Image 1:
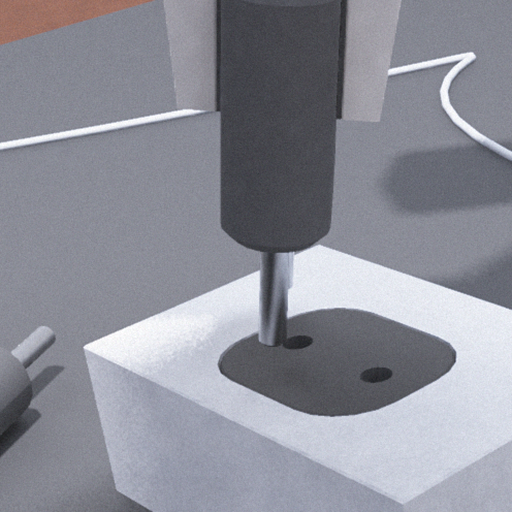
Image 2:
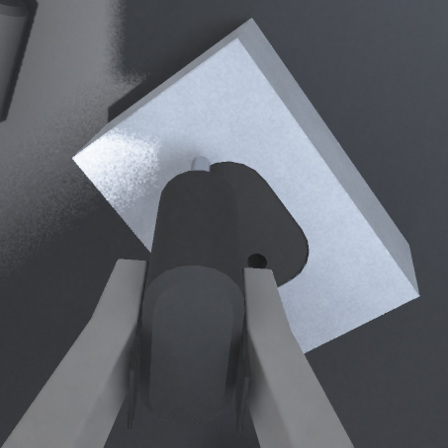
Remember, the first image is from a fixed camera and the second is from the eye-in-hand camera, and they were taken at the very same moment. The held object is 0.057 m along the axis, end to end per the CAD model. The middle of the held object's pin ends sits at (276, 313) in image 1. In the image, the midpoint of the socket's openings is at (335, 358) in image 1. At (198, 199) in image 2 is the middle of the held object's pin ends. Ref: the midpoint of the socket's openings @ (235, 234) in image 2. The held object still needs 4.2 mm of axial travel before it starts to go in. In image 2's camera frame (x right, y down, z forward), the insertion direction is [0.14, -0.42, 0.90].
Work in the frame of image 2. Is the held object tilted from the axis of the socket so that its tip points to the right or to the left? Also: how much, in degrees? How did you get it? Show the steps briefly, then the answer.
Tip at (198, 199)
50 mm back along its center line: (191, 332)
If it were straight, that would be at (143, 316)
The difference has a component of 50.3 px to the right
At about 5.8 px/mm, that's 50.3 / 5.8 = 8.7 mm
Its tail end leans asin(8.7 / 50) = 10° that way, so its tip points to the left
Final answer: left, 10°
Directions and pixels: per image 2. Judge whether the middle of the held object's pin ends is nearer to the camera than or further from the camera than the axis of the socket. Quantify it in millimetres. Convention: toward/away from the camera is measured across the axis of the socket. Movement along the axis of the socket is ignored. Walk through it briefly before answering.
Image 2: tip at (198, 199), socket at (235, 234)
Image 1: tip at (276, 313), socket at (335, 358)
Let g be the gap along the axis, d the offset away from image 2's camera, and s the offset to the right in image 2
s ≈ -11.5 mm
In image 2 it looks -5.2 mm out along the axis: 0.47 g + 0.88 d + 0.06 s = -5.2
In image 1 it looks 8.4 mm out along the axis: 0.9 g - 0.42 d - 0.14 s = 8.4
Solving: g = 4.1 mm, d = -7.3 mm
Final answer: nearer, 7.3 mm
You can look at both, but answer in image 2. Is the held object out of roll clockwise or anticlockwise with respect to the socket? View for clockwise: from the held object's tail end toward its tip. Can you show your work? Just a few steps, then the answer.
Across its tip, its midline runs from (189, 199) to (206, 200)
Matched to the socket, that would run from (191, 204) to (204, 195)
So it's rolled about 42° clockwise
Final answer: clockwise
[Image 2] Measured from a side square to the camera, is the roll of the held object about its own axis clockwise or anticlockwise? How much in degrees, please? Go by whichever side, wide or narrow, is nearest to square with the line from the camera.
clockwise, 1°
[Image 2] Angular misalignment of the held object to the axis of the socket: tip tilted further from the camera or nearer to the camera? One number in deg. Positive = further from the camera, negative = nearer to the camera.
0
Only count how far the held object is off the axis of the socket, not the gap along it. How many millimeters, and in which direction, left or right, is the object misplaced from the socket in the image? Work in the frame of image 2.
11.5 mm, left
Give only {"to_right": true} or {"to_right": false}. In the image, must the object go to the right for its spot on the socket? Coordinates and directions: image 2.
{"to_right": true}
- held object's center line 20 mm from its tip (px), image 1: (279, 198)
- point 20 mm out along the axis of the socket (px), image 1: (319, 239)
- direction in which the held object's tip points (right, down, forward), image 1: [-0.08, 0.86, 0.51]
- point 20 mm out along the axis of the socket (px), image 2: (222, 274)
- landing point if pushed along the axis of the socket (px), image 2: (201, 192)
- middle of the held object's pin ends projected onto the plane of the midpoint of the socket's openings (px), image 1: (280, 336)
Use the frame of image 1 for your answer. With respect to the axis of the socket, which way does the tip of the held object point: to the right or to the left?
left
